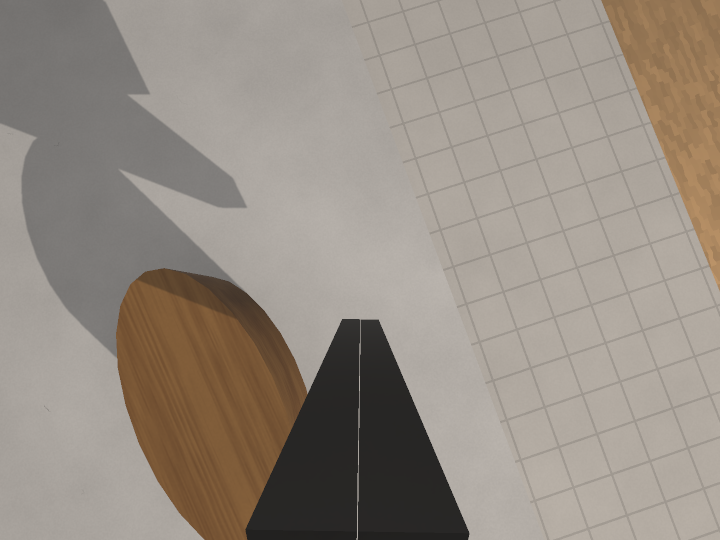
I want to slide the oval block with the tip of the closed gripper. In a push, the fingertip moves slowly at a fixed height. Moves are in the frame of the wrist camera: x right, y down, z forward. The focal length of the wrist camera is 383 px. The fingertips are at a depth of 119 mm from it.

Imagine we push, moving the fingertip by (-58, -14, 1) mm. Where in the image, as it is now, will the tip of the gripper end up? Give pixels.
(176, 282)

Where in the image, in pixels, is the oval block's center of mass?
(228, 395)

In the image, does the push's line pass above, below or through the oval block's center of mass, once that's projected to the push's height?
Above it

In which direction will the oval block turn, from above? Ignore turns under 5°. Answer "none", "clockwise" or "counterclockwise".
counterclockwise

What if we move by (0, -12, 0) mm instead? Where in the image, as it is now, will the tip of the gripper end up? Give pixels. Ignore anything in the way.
(360, 286)

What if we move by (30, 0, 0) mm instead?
(457, 327)

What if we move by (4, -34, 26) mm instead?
(371, 227)
